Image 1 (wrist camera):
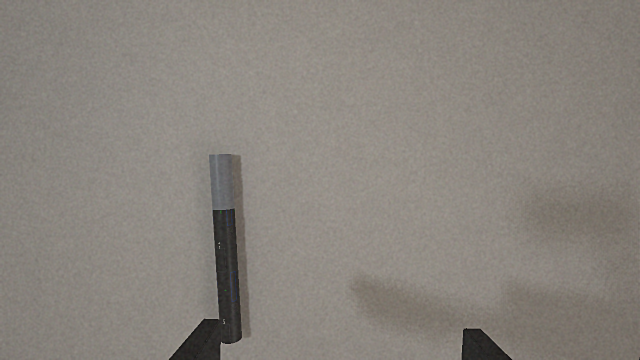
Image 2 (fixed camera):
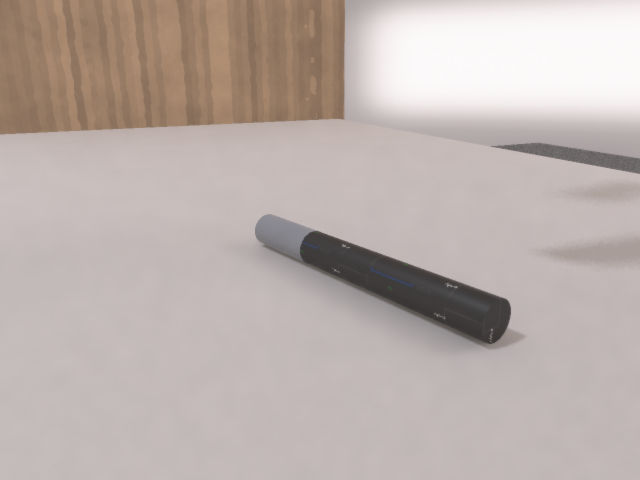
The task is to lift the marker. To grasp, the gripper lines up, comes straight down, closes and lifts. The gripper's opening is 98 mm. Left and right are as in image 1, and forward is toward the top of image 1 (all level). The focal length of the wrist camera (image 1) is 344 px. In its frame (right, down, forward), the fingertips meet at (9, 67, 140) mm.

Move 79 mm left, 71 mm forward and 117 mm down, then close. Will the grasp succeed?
Yes.
